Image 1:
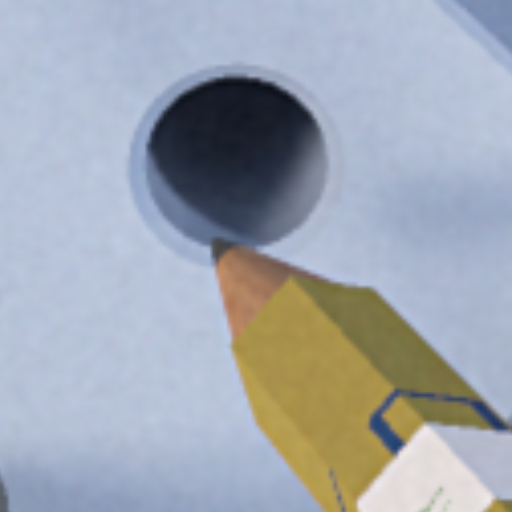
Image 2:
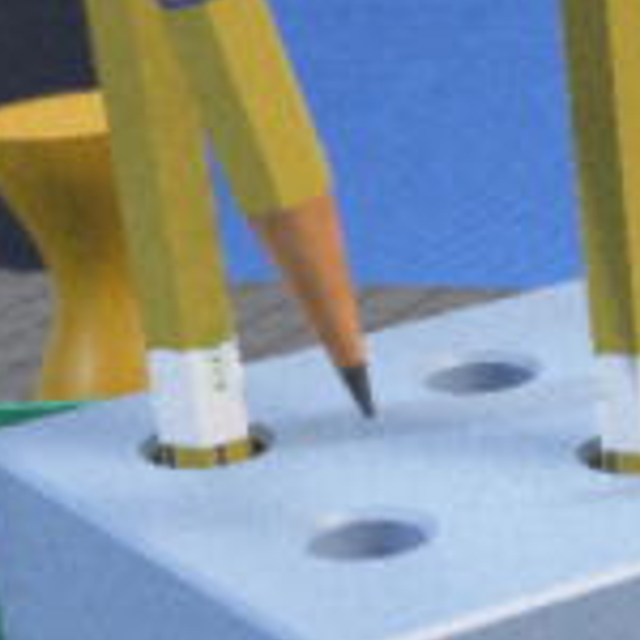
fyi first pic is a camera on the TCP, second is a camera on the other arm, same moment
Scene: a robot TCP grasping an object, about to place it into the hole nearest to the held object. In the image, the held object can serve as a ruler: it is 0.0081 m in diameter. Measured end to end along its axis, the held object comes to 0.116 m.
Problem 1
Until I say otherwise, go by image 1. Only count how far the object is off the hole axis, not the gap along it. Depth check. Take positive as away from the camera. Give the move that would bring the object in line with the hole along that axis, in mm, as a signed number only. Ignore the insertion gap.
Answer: -1.2
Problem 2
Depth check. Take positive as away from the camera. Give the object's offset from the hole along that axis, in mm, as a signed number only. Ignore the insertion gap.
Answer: +1.2
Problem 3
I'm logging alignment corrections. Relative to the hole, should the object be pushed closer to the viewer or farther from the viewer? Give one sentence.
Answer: It should be pushed closer to the viewer.
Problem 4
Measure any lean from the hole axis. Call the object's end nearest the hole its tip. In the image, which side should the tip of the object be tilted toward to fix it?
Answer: Right
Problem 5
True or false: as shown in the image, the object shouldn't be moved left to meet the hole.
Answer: True
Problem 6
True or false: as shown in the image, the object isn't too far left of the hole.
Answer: False
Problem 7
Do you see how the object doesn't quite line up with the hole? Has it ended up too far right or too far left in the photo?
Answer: It's ended up too far left.
